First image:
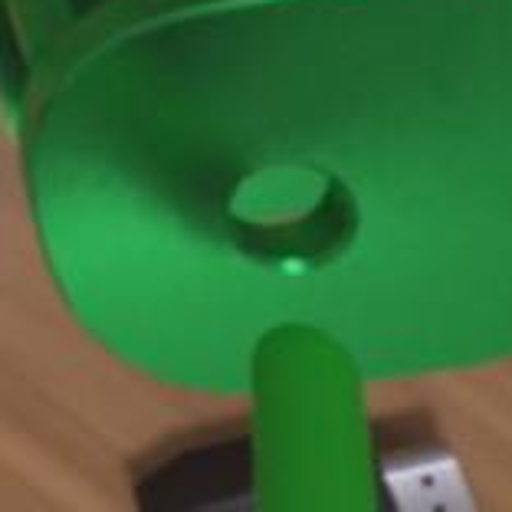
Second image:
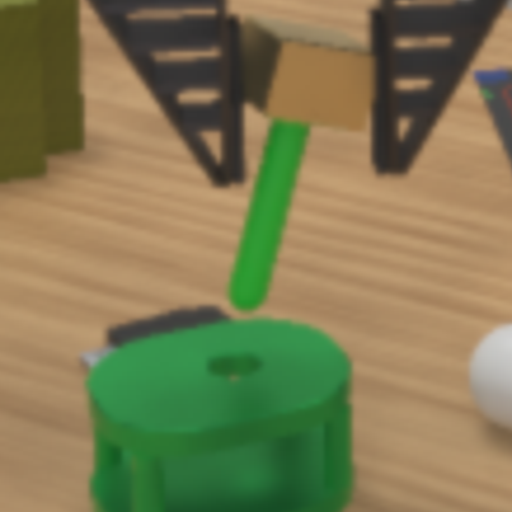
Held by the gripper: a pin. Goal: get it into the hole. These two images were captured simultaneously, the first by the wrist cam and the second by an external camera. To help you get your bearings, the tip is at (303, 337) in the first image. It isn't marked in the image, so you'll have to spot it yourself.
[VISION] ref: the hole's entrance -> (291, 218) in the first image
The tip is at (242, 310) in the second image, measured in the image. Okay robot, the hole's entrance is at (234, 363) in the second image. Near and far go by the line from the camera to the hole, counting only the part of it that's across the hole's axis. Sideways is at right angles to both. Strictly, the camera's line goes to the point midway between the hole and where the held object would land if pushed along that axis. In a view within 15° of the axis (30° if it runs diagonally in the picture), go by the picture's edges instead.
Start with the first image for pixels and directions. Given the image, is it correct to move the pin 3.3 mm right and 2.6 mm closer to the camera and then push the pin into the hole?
Not yet. Swing the pin's tail end 19 deg right, pivoting on its tip. Then make that move, and guide it straight in.

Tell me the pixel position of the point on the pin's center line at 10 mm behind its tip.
(312, 463)

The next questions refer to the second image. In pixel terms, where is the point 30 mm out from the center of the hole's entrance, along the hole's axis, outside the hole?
(230, 203)

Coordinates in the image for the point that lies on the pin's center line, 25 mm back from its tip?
(278, 172)

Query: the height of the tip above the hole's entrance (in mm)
8.0

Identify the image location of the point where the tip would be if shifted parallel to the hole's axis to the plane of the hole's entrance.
(243, 352)

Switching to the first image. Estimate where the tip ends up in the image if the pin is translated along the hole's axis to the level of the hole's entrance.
(263, 257)
